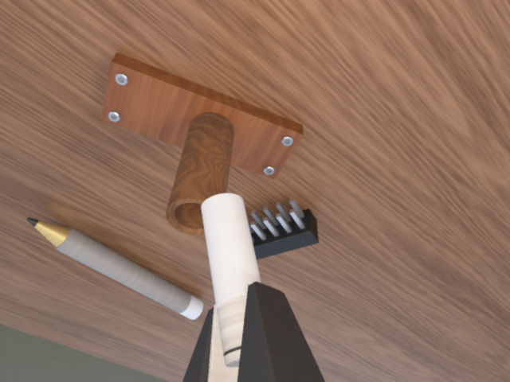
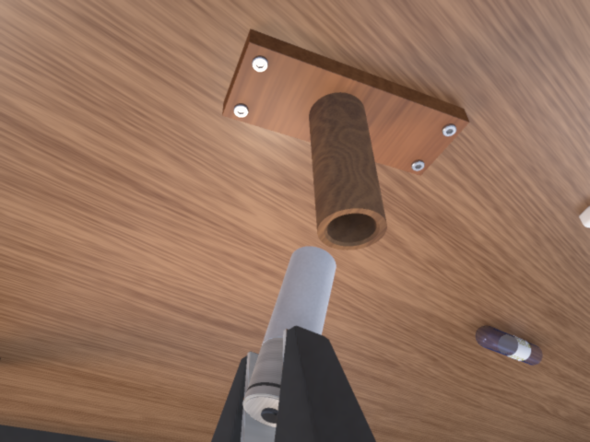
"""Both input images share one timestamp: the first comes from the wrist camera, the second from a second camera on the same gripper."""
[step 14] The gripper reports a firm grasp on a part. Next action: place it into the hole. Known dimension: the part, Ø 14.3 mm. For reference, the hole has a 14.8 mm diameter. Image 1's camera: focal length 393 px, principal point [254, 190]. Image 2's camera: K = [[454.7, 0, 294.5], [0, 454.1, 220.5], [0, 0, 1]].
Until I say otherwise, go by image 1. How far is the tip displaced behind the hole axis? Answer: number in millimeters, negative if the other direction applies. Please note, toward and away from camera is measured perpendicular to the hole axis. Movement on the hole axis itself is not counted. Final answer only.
-13.8

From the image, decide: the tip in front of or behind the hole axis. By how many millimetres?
In front, 13.8 mm

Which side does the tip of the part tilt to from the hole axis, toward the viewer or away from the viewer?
Toward

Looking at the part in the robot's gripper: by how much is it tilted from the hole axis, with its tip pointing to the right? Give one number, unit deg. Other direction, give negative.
-16

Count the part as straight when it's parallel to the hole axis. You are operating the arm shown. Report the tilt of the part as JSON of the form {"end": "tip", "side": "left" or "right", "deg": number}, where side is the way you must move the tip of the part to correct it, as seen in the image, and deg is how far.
{"end": "tip", "side": "right", "deg": 16}
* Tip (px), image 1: [222, 203]
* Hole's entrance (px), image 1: [194, 218]
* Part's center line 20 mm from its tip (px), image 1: [232, 258]
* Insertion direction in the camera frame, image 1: [0.05, -0.71, 0.70]
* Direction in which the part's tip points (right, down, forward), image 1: [-0.20, -0.83, 0.51]
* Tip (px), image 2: [313, 262]
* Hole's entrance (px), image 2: [352, 230]
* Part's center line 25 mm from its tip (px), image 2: [296, 326]
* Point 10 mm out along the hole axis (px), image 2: [355, 258]
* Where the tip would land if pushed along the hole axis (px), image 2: [312, 253]
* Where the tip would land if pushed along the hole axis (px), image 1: [223, 196]

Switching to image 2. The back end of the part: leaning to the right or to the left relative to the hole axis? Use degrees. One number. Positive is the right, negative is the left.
-13
